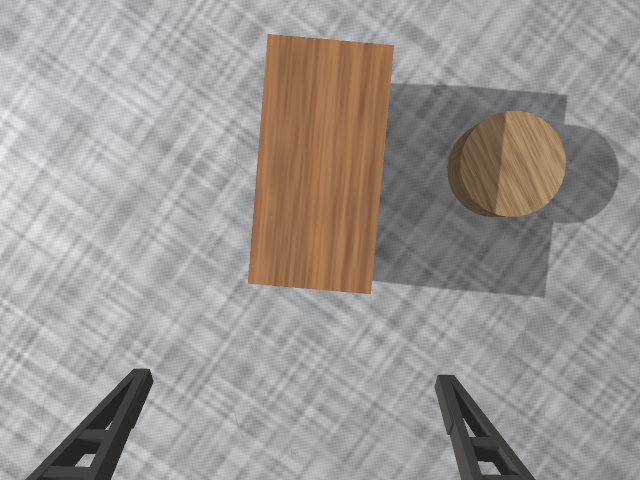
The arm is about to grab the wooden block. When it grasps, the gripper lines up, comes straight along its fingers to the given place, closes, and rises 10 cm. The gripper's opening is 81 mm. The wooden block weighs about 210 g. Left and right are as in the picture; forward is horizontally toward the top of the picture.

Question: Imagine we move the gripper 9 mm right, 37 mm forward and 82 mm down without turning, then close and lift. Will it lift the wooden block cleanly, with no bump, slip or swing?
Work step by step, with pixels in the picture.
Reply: Open fingertips: [239, 235] and [407, 238]
Their height above the table: 43 mm
Way in: clear.
The fingers overlap it by 18 mm from their tips.
Width at the pads: 55 mm
Once gripped, the pads press on it head-on.
Weight: about 210 g
Center of mass: [320, 173]
The pads can hold that.
Answer: Yes
